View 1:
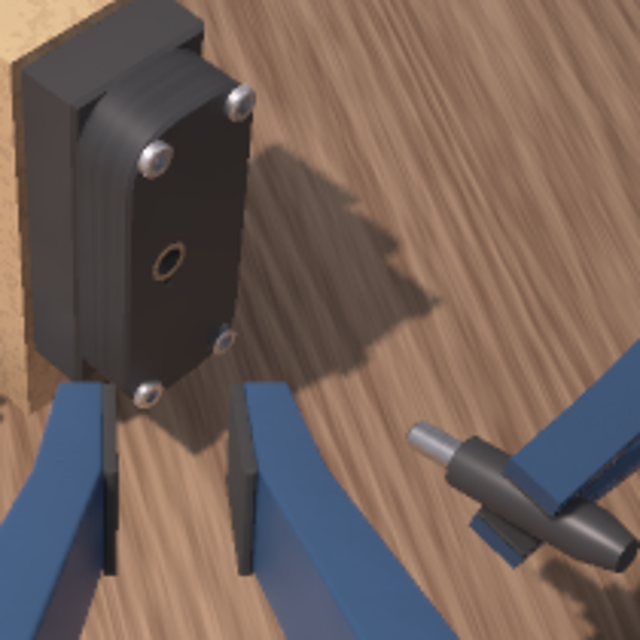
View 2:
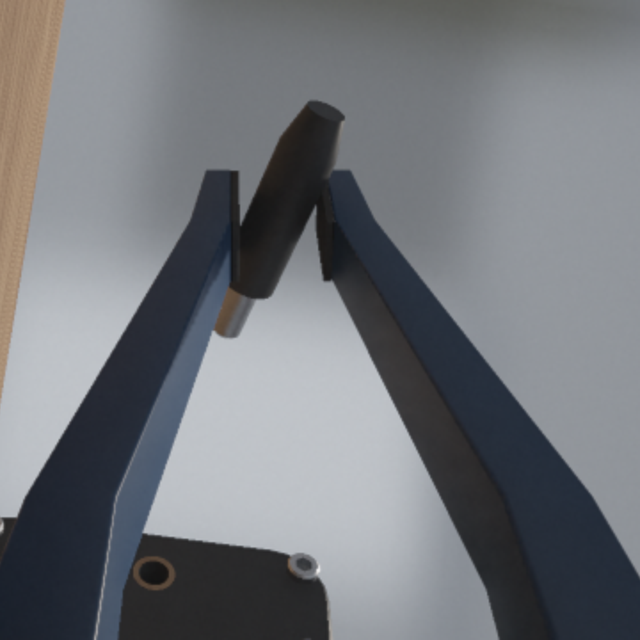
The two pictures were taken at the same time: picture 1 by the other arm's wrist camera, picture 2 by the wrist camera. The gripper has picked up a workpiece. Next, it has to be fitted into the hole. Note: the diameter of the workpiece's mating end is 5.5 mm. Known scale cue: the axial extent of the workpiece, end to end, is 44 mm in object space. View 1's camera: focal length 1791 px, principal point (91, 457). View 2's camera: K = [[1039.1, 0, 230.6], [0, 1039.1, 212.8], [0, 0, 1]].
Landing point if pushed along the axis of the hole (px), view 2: (172, 576)
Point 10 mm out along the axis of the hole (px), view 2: (160, 537)
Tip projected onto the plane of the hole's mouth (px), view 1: (170, 246)
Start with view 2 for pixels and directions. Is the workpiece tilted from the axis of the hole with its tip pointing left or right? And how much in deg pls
11 deg left
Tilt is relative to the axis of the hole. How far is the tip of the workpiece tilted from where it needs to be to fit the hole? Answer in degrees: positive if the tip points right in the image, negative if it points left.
-11°
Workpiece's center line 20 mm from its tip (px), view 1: (506, 485)
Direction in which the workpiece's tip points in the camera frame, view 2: [-0.36, 0.81, 0.46]
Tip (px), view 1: (413, 432)
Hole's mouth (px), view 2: (153, 573)
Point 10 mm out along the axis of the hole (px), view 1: (205, 290)
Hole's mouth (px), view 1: (168, 261)
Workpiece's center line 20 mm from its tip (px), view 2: (267, 237)
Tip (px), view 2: (223, 331)
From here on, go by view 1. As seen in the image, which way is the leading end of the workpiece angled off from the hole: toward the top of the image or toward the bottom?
bottom
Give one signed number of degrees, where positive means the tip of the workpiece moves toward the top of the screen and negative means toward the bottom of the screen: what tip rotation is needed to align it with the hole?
6
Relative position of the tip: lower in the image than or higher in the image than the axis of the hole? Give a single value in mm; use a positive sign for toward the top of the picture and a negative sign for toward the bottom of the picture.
+2.4
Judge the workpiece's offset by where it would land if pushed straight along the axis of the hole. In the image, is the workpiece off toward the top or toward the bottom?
Top
